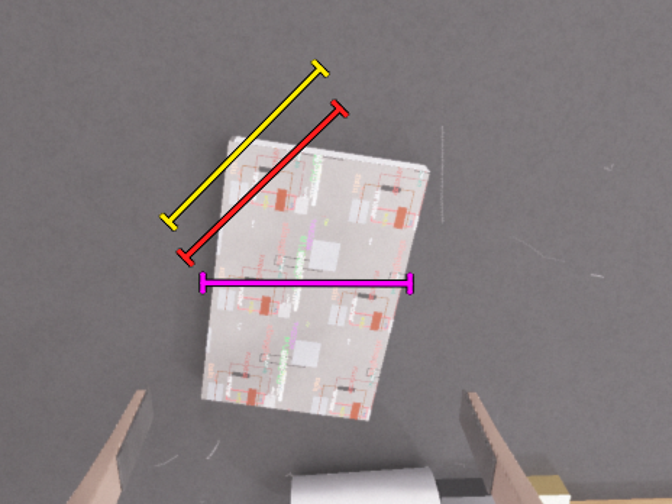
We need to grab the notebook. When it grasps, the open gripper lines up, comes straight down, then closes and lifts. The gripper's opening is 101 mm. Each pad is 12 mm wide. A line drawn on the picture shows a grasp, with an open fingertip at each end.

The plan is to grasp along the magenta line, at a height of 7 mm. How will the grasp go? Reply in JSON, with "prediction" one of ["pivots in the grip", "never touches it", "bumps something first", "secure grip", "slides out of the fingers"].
{"prediction": "secure grip"}
